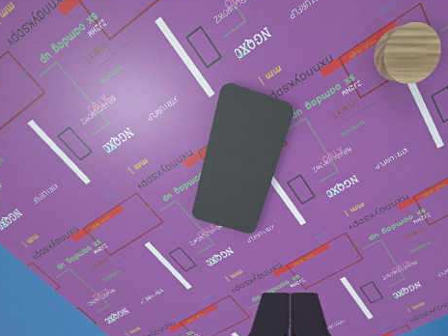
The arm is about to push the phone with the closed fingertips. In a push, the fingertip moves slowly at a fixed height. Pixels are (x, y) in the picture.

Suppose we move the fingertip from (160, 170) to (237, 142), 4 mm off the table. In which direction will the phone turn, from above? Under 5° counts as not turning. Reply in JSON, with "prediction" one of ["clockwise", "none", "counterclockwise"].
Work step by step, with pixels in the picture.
In the picture, it goes mostly right.
The center of mass is at (240, 164).
The push's line passes above the center of mass.
Pushing right, above the center of mass, turns it clockwise.
Answer: {"prediction": "clockwise"}
